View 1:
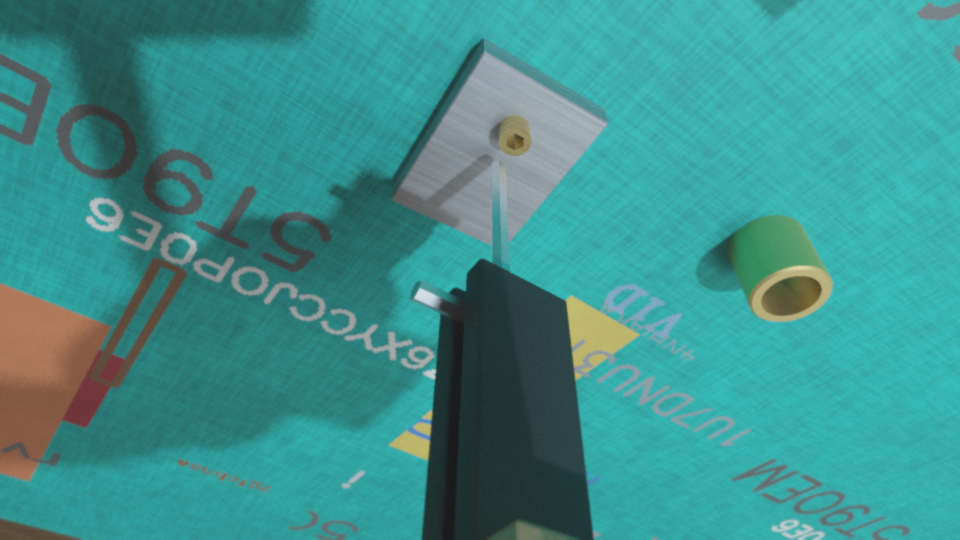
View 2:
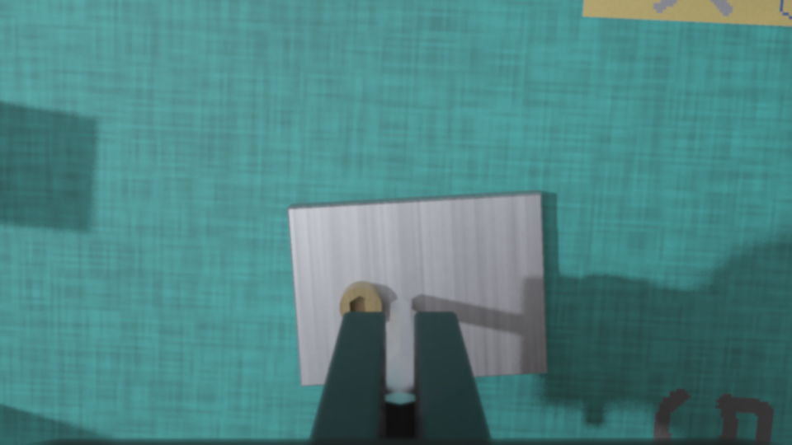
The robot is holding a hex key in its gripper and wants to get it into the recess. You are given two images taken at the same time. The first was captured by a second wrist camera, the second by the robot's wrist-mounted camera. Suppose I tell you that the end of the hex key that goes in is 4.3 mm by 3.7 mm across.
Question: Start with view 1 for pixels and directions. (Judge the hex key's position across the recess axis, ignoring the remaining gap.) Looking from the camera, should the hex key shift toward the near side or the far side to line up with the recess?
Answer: Near side
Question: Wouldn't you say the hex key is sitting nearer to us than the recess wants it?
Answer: No
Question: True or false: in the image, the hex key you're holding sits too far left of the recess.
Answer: True
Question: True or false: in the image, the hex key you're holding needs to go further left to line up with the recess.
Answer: False
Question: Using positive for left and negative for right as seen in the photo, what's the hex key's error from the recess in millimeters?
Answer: +5 mm
